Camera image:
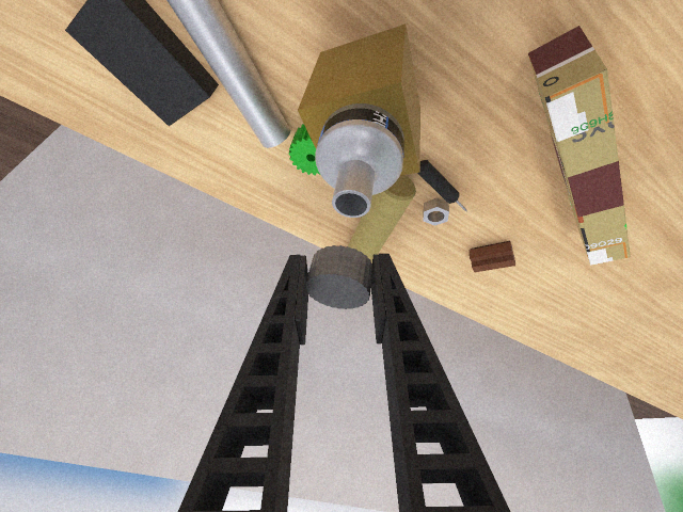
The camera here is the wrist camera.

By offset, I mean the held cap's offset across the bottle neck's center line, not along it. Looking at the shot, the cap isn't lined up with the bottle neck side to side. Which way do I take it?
Left
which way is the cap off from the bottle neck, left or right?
right
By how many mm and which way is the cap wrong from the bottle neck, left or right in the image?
0.8 mm right
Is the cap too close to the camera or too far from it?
Too far
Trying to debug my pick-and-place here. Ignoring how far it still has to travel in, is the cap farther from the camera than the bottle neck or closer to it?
Farther
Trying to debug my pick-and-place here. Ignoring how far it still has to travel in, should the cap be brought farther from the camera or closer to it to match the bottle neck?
Closer
